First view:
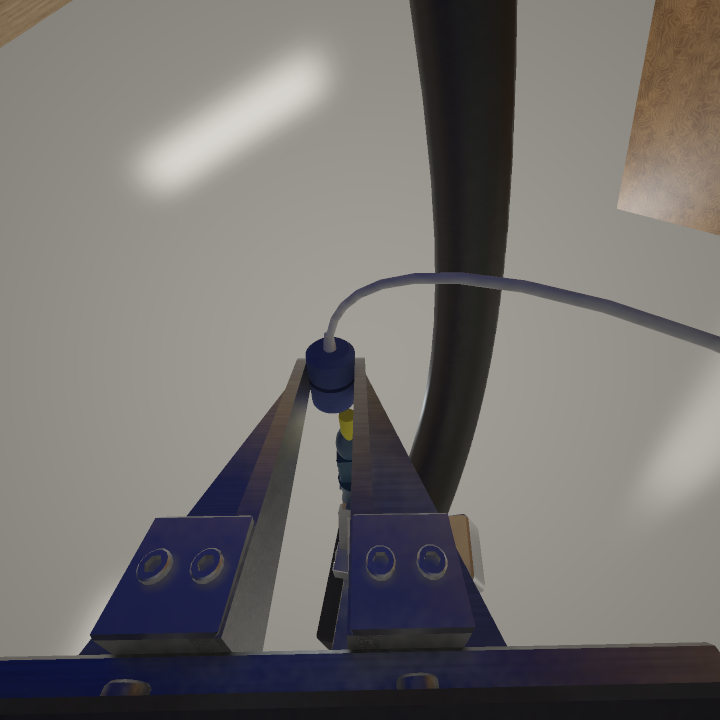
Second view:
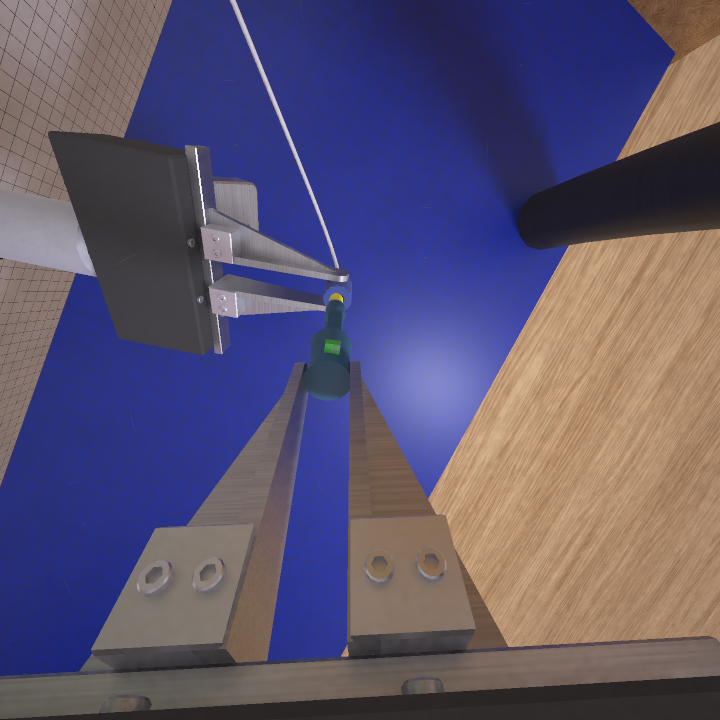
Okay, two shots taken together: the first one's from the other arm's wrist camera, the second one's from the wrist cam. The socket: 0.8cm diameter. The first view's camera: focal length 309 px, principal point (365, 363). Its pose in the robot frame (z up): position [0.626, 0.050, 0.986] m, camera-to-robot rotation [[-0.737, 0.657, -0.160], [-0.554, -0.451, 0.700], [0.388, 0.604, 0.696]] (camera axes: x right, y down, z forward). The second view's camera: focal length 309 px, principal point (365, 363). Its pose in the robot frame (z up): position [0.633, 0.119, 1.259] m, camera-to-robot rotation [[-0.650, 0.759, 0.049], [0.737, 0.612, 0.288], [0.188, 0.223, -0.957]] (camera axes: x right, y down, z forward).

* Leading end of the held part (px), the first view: (347, 415)
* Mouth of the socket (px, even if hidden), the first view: (334, 397)
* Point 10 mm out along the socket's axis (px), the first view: (335, 413)
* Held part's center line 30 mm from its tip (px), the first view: (351, 454)
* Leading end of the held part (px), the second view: (336, 299)
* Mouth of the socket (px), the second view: (337, 299)
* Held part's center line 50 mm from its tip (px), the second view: (331, 344)
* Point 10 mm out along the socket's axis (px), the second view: (336, 306)
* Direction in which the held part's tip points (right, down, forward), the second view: [-0.04, -0.55, 0.83]
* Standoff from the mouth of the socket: 10.5 mm
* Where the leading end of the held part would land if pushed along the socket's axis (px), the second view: (337, 291)
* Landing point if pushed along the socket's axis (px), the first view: (346, 397)
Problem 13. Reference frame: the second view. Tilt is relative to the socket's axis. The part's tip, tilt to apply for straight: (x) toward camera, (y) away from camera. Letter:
x
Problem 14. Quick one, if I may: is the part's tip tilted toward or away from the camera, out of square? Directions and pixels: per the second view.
Away
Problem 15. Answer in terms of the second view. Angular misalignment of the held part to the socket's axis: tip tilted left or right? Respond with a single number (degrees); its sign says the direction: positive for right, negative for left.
-0.7
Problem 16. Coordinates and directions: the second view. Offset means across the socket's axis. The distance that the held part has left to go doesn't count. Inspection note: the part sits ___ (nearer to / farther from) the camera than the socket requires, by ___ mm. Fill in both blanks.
Nearer to, 4.8 mm
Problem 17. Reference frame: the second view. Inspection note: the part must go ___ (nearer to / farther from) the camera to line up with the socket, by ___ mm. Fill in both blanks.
Farther from, 4.8 mm
